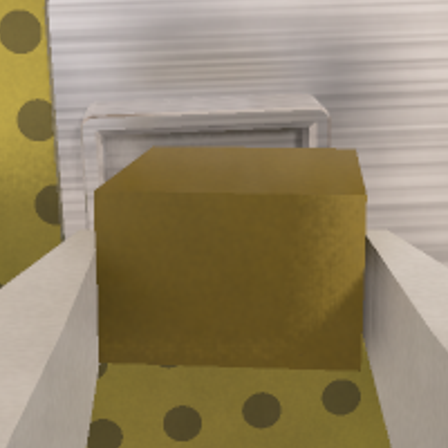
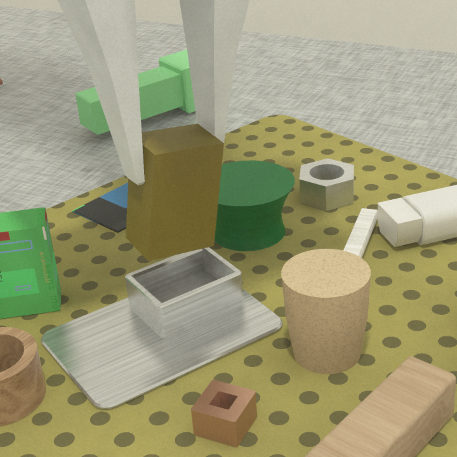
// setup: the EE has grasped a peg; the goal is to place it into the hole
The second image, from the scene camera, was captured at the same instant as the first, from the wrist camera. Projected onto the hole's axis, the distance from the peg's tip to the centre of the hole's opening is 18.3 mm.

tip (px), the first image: [252, 213]
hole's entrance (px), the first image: [208, 204]
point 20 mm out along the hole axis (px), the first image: [215, 236]
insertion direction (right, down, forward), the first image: [-0.04, -0.30, 0.95]
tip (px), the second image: [169, 241]
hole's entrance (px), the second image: [182, 273]
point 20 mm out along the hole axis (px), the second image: [178, 230]
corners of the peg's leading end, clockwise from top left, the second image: [125, 237], [189, 223], [213, 246], [148, 261]
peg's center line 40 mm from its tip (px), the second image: [176, 146]
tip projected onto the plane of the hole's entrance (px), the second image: [174, 281]
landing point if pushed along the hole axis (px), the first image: [243, 186]
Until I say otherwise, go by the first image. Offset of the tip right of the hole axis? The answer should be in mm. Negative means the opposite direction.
+5.4
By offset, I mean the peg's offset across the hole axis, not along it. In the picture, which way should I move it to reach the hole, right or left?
left
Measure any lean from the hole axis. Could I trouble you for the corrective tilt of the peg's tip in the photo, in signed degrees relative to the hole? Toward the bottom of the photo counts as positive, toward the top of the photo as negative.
-4°
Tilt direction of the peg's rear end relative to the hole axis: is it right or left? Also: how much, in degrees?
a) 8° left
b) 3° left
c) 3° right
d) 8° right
a
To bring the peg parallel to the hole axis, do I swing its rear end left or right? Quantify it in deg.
right, 8°
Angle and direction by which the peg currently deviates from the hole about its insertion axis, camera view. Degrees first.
2° clockwise
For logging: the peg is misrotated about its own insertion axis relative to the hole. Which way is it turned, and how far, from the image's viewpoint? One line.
clockwise 2 degrees
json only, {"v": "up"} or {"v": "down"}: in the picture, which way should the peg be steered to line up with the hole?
{"v": "down"}
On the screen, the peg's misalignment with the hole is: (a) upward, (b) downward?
(a) upward
